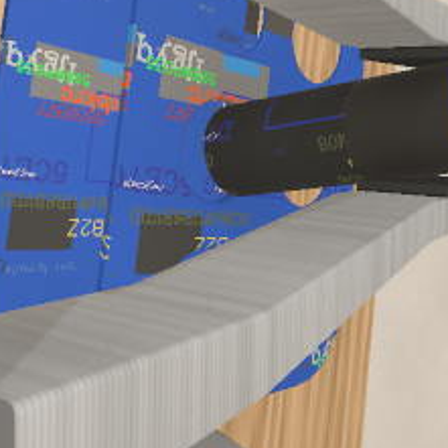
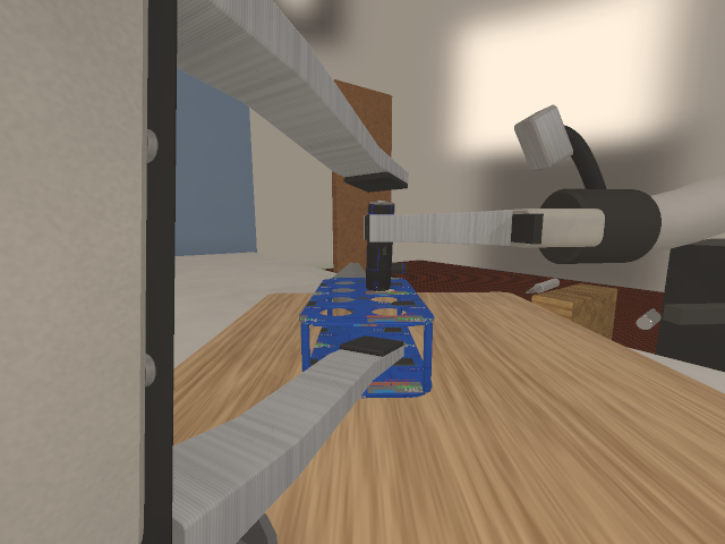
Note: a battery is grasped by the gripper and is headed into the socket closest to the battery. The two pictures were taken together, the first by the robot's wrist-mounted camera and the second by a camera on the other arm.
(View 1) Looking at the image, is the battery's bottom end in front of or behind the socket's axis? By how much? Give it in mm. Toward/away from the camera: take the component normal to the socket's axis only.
Behind, 3.7 mm
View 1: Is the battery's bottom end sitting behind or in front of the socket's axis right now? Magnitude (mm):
Behind, 3.7 mm
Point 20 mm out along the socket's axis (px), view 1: (289, 154)
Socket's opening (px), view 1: (219, 150)
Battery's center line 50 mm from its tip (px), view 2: (380, 228)
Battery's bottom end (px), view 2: (378, 287)
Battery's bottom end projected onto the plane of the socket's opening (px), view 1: (231, 150)
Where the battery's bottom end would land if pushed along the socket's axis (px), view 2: (378, 289)
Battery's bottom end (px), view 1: (236, 150)
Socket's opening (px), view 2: (382, 289)
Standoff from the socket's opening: 1.6 mm
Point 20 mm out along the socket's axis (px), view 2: (382, 265)
